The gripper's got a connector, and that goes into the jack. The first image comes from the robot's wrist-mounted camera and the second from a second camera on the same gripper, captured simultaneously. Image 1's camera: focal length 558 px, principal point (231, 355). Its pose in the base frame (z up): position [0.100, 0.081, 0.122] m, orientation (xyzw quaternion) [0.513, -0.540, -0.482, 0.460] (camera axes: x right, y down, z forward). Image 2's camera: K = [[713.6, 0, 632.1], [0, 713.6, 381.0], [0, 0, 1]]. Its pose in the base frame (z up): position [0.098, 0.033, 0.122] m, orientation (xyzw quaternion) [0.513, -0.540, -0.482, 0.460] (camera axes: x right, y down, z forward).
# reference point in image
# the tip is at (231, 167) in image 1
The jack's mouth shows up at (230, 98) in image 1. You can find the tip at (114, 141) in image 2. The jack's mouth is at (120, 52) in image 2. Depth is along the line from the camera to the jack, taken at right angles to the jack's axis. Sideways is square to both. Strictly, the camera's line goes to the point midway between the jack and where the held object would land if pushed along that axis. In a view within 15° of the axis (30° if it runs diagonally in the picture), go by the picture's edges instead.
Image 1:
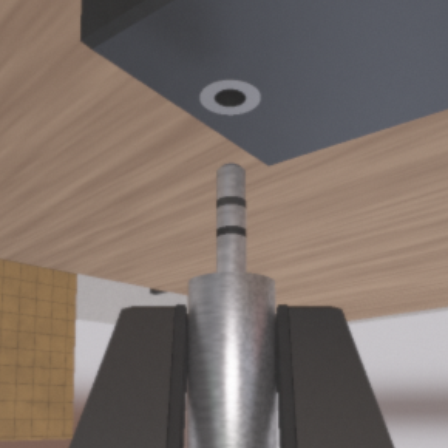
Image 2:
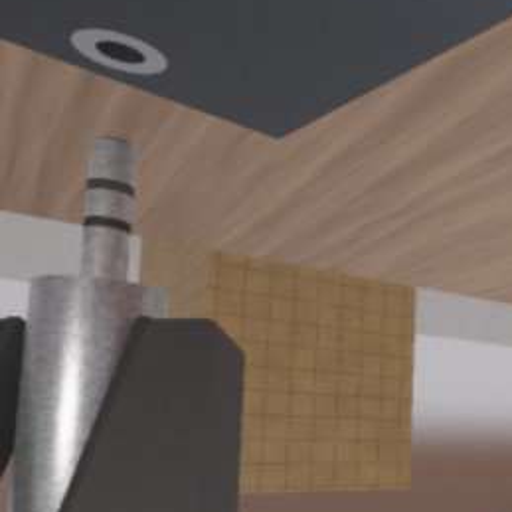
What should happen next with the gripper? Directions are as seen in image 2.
It's lined up and straight, so push it straight in.

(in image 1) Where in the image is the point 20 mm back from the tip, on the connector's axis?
(231, 334)

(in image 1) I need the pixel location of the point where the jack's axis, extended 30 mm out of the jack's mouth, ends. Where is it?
(230, 345)

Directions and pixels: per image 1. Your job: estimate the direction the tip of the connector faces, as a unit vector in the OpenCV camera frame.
[0.00, -0.99, 0.11]

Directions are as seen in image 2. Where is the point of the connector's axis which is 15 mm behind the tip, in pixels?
(101, 300)

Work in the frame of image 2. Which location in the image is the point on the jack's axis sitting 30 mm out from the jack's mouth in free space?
(94, 368)

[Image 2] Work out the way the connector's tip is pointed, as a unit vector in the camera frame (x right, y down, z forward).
[0.00, -0.99, 0.11]

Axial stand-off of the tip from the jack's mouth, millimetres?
8.8 mm

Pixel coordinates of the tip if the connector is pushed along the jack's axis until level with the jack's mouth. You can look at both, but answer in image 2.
(122, 52)

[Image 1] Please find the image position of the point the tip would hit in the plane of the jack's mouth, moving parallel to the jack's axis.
(230, 98)
